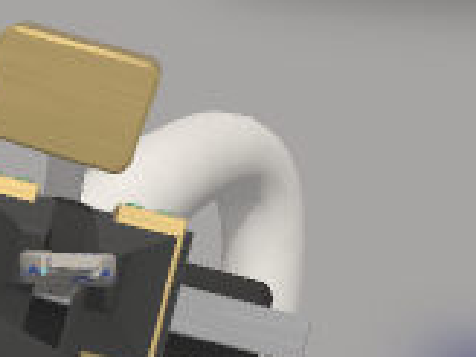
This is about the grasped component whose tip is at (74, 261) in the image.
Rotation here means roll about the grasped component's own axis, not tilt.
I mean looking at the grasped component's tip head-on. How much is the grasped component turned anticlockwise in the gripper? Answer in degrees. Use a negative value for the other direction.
12
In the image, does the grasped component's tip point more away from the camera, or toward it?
Toward
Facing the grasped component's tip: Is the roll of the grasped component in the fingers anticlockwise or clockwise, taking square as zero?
Anticlockwise
